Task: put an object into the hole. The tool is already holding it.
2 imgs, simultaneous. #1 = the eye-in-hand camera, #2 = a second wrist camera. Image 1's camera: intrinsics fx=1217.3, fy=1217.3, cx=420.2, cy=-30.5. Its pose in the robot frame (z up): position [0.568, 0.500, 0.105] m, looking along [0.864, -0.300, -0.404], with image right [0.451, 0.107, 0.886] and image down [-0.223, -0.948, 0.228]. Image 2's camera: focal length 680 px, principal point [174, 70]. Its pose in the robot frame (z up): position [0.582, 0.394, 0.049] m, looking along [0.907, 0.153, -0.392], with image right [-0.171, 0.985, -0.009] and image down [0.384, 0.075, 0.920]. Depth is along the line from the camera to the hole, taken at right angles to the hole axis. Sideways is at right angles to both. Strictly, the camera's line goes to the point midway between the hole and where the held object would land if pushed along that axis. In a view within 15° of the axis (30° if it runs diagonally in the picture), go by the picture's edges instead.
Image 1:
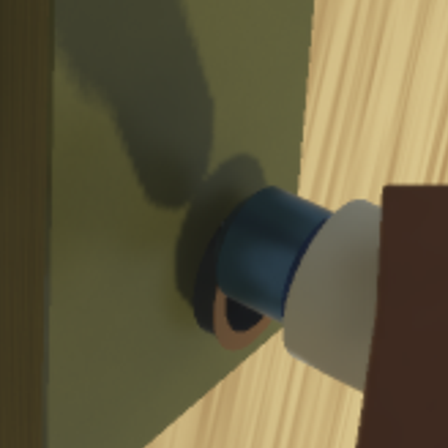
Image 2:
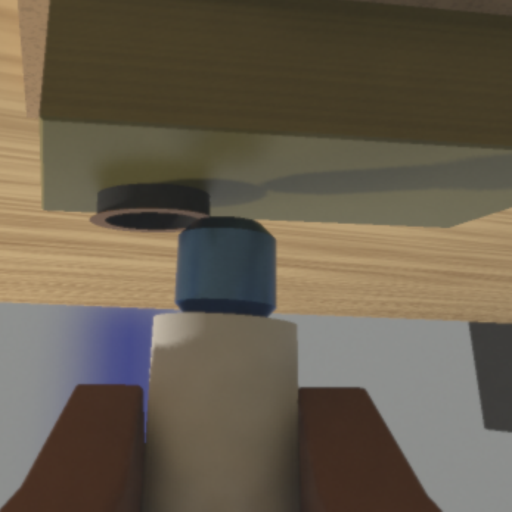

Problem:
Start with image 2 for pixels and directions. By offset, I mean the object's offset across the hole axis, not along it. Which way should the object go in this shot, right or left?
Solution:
It should go left.

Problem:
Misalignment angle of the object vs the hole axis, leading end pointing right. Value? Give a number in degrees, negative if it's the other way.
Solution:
3

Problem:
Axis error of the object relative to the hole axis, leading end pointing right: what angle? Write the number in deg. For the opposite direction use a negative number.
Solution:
3

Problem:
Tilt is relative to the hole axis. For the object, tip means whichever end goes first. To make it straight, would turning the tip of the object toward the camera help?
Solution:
Yes

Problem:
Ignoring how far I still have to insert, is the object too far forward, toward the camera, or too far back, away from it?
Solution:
It's too far forward.

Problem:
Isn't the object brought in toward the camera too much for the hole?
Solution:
Yes

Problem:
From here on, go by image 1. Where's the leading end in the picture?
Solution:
[239, 234]

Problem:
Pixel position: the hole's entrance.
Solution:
[258, 276]

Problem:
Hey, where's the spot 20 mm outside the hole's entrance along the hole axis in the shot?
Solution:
[388, 327]

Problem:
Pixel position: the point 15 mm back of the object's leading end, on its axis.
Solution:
[338, 281]

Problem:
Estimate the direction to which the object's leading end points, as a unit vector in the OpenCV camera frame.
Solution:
[-0.86, -0.29, 0.42]

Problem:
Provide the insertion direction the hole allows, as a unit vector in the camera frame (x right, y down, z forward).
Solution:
[-0.89, -0.23, 0.40]

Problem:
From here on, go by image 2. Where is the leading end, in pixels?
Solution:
[227, 224]

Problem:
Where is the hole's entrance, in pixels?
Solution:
[153, 221]

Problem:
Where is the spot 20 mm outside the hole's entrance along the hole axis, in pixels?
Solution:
[150, 356]

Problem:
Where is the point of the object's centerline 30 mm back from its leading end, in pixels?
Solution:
[221, 449]

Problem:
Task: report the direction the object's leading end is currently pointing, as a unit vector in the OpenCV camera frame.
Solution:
[0.06, -0.90, 0.43]

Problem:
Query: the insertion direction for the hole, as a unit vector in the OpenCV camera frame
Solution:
[0.01, -0.92, 0.39]

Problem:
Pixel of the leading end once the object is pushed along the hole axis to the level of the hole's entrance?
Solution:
[227, 215]

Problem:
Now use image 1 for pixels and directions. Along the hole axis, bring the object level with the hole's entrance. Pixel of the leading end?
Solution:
[230, 231]
